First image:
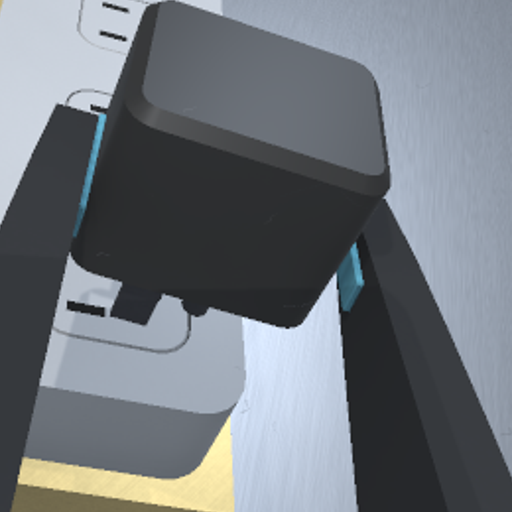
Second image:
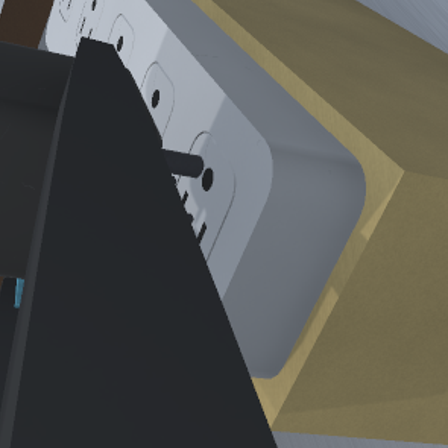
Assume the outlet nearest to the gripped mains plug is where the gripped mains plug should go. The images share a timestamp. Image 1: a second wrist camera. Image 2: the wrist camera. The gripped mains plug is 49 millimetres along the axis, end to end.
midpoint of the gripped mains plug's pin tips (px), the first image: [161, 297]
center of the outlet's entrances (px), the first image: [116, 286]
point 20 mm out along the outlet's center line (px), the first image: [148, 210]
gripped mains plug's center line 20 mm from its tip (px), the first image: [199, 220]
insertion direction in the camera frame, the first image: [-0.33, 0.76, 0.56]
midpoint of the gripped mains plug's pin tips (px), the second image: [188, 189]
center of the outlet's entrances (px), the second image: [198, 201]
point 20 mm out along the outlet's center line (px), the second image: [115, 187]
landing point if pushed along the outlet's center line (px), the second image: [219, 194]
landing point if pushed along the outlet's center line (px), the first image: [149, 323]
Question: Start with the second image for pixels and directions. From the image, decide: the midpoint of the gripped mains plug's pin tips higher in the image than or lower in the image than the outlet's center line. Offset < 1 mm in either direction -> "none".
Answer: higher
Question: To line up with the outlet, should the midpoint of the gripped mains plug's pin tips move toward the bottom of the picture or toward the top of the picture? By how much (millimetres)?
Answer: 2.2 mm down
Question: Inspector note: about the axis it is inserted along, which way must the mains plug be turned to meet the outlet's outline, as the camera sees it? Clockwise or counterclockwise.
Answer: counterclockwise
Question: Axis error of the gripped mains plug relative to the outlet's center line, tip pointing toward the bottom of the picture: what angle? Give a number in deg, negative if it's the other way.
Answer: 0
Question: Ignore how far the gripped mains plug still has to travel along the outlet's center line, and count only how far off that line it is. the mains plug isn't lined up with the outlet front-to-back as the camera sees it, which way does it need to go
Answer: back, away from the camera
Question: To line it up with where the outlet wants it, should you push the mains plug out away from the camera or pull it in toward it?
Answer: Push out
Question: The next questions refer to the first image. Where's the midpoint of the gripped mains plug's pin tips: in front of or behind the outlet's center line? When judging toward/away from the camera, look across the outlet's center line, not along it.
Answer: in front
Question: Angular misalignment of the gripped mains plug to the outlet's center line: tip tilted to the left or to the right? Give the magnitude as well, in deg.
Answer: 1° left
